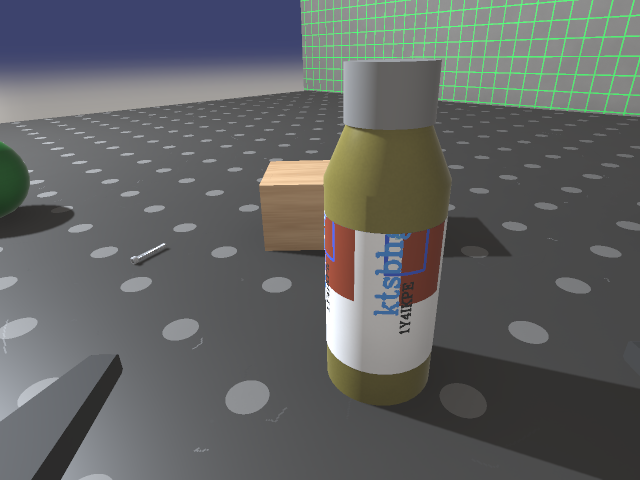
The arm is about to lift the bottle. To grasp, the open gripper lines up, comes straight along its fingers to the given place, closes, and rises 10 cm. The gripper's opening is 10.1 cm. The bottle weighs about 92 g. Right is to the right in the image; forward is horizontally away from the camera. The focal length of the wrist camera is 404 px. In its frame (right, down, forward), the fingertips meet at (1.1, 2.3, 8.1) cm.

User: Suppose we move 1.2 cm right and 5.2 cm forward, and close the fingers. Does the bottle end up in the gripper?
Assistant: No

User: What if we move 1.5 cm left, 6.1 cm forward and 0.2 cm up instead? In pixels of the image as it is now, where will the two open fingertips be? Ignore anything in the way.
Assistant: (154, 229) and (457, 221)

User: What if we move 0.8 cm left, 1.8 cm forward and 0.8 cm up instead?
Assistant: (109, 280) and (547, 269)
